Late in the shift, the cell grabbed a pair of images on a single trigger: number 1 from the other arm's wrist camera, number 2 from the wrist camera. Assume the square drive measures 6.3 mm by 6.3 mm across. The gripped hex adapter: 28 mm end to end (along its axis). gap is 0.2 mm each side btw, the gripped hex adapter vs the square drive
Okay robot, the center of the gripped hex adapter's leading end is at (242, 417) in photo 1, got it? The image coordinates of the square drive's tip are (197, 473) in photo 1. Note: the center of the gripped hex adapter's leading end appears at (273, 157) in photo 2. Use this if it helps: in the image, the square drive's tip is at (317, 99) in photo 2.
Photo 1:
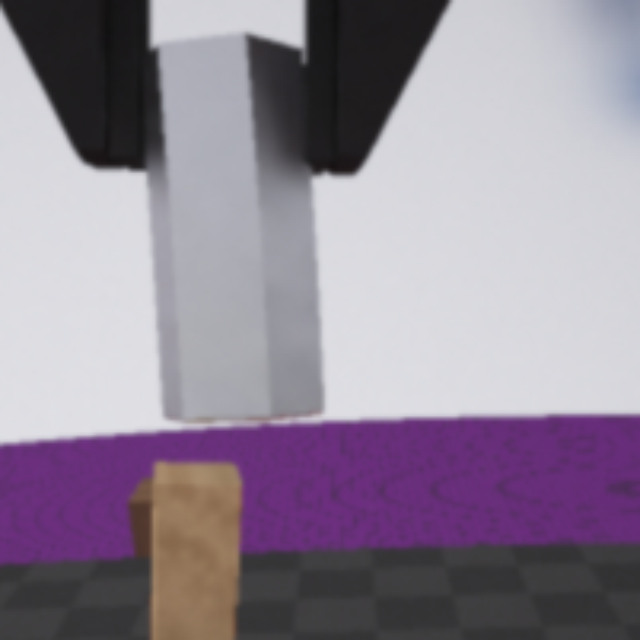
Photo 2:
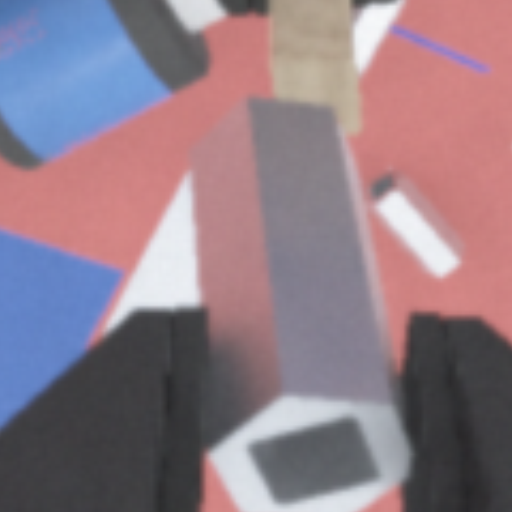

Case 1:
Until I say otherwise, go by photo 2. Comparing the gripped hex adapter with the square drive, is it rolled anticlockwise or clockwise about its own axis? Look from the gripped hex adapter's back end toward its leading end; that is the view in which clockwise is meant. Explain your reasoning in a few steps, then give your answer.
Across its leading end, its midline runs from (202, 179) to (345, 136)
Matched to the square drive, that would run from (198, 166) to (348, 149)
So it's rolled about 13° anticlockwise
Final answer: anticlockwise
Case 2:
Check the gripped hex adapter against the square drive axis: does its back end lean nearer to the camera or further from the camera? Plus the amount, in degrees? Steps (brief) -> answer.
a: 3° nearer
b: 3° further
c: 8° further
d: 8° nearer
If it were straight, the gripped hex adapter would be seen about 31° from end-on
It's seen about 39° from end-on
Its back end leans 39 - 31 = 8° further from the camera, so its leading end points nearer to the camera
Final answer: c
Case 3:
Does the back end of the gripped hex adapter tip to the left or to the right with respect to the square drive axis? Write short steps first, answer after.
Leading end at (273, 157)
20 mm back along its center line: (301, 357)
If it were straight, that would be at (272, 324)
The difference has a component of 27.3 px to the right
At about 16.09 px/mm, that's 27.3 / 16.09 = 1.7 mm
Its back end leans asin(1.7 / 20) = 5° that way, so its leading end points to the left
Final answer: right
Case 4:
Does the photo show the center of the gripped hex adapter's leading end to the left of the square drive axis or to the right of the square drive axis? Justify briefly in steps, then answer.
Leading end at (273, 157), square drive at (317, 99)
Gap along the axis ≈ 3.9 mm
Pushed straight on, it lands at (273, 131)
Its miss has a component of 44.5 px to the left
Scale that way ≈ 13.29 px/mm
Offset = 44.5 / 13.29 = 3.3 mm
Final answer: left
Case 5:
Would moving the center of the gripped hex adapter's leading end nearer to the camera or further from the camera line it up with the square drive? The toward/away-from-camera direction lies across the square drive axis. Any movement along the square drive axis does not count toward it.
nearer
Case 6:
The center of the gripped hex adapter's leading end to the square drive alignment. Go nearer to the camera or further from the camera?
nearer
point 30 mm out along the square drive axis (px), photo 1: (206, 69)
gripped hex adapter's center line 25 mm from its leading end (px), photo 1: (222, 98)
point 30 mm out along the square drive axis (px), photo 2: (330, 352)
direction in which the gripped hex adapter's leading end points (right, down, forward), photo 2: [-0.04, -0.70, 0.71]
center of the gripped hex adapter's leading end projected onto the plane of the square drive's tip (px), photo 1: (240, 466)
